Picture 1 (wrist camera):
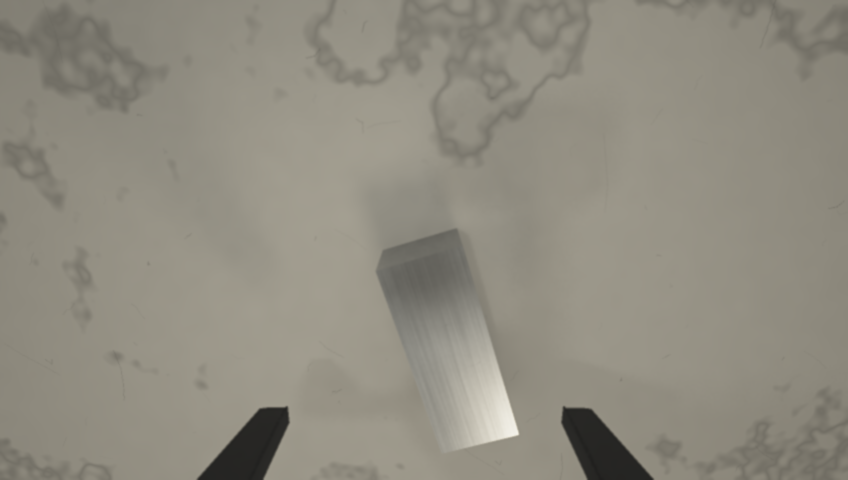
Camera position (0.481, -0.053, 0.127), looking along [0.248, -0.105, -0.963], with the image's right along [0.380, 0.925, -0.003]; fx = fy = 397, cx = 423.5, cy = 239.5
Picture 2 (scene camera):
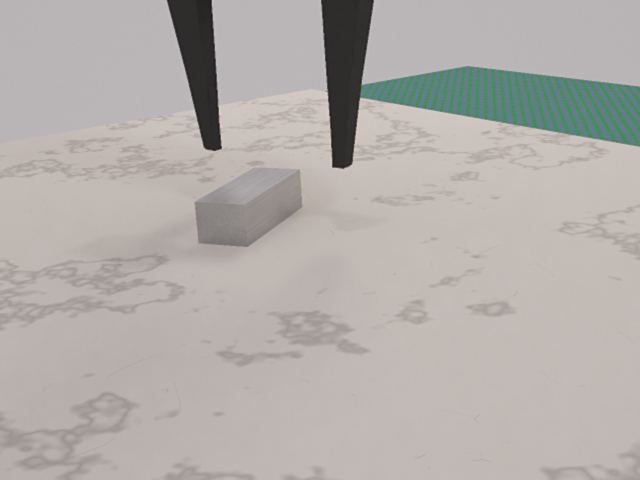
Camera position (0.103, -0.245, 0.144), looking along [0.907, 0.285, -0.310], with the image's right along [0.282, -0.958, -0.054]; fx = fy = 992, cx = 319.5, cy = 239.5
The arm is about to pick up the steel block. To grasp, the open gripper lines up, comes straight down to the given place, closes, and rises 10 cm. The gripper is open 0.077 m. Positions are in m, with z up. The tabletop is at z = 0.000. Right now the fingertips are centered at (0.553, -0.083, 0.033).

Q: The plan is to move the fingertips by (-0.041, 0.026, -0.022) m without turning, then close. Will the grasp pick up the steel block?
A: No
